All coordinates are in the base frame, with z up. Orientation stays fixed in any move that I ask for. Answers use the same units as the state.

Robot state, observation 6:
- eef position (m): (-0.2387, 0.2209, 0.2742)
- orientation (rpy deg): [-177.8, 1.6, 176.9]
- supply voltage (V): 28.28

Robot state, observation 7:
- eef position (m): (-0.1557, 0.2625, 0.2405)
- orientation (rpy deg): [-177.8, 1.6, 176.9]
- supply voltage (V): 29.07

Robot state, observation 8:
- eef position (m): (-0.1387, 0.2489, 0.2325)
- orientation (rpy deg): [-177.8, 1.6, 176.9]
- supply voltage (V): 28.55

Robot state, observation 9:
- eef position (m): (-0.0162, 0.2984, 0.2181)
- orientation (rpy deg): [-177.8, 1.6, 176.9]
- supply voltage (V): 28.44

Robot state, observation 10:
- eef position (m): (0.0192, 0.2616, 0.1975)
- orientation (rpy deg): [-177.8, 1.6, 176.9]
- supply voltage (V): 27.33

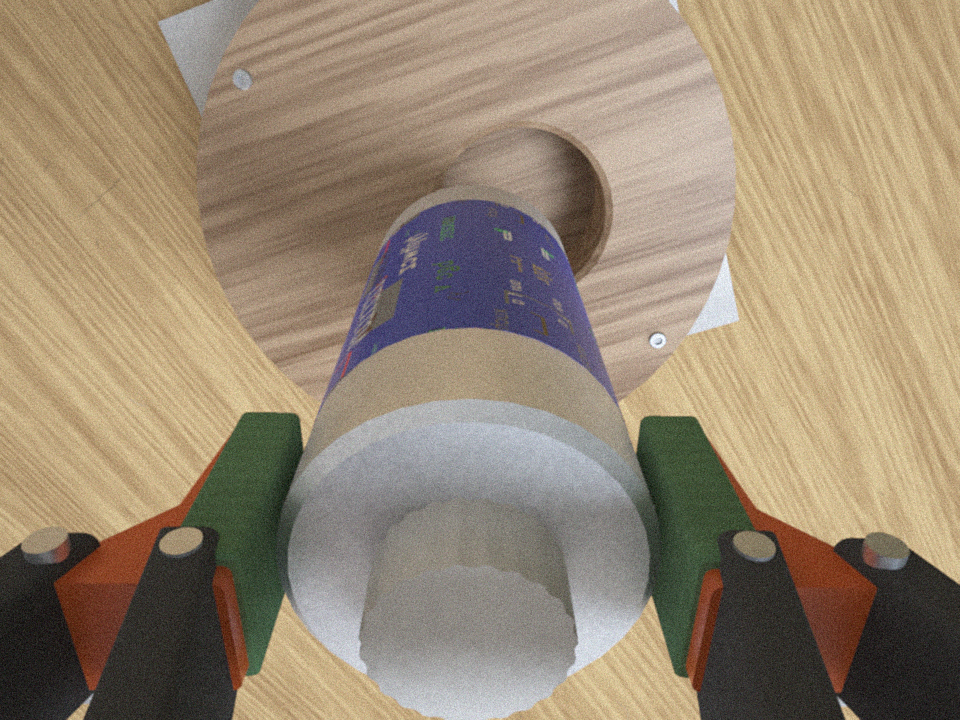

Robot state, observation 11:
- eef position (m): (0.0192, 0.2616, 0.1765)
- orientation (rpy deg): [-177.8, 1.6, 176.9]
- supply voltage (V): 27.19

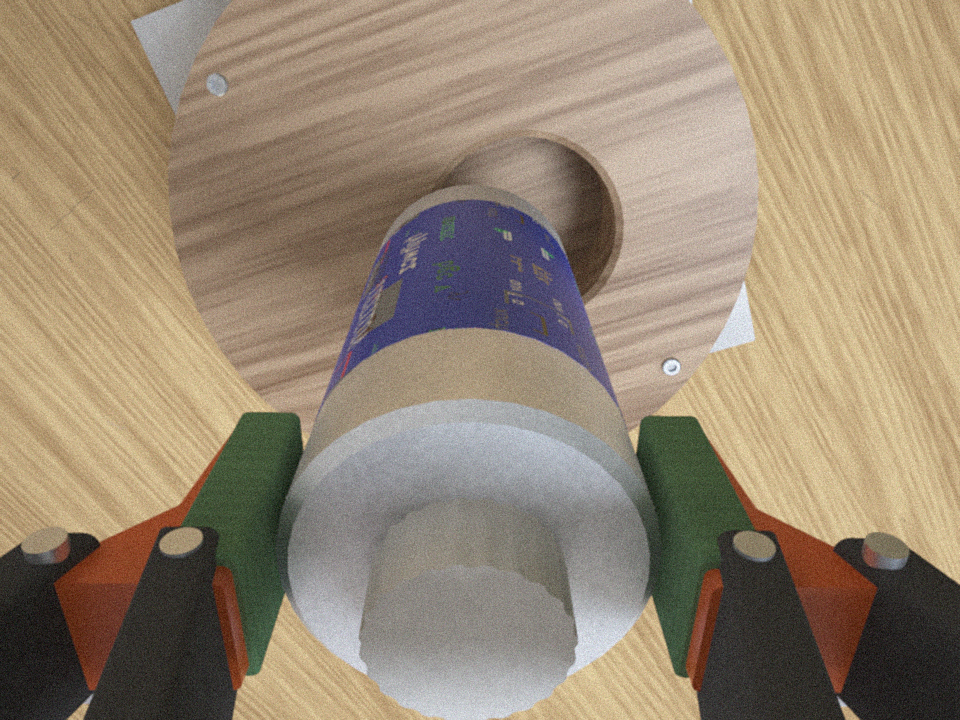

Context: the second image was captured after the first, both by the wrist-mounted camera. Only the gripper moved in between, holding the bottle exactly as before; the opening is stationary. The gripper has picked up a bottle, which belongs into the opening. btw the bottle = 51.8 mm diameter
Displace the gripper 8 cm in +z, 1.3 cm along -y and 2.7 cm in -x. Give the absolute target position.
(-0.0078, 0.2486, 0.2565)
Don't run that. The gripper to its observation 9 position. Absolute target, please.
(-0.0162, 0.2984, 0.2181)
